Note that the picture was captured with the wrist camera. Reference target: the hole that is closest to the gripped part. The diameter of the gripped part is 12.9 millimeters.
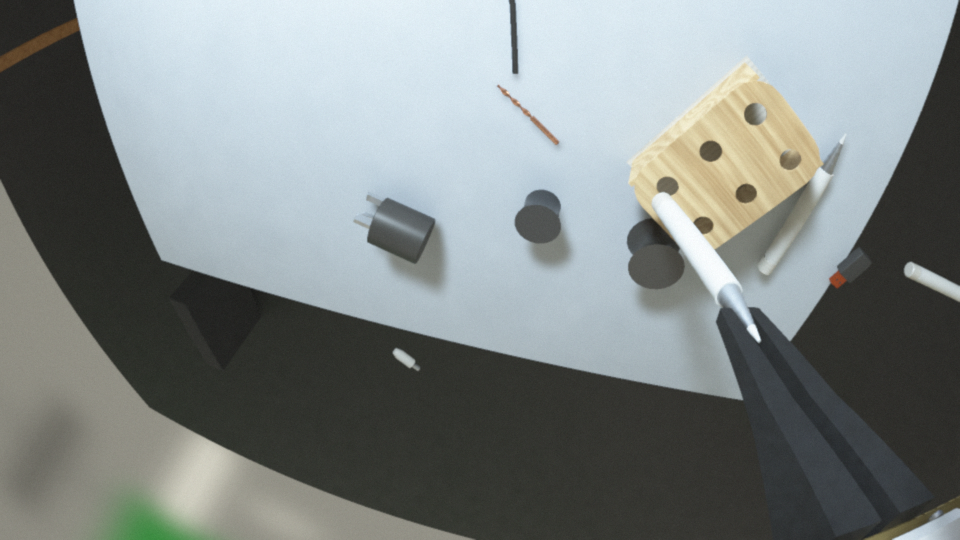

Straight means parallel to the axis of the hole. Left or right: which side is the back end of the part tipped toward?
Right
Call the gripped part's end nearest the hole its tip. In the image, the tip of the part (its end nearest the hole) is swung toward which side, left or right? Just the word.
left
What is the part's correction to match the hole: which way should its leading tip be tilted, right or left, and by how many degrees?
Right, 19 degrees
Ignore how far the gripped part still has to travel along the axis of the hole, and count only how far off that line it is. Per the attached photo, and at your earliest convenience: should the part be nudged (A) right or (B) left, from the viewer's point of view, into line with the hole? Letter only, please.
A
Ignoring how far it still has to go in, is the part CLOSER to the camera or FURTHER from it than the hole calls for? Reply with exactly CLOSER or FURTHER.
FURTHER
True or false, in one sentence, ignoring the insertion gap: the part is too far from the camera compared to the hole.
True, it is too far from the camera.
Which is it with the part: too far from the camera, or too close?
Too far from the camera, 6 mm.
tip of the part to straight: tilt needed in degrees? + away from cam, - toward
-3°
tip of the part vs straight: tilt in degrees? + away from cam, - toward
+3°
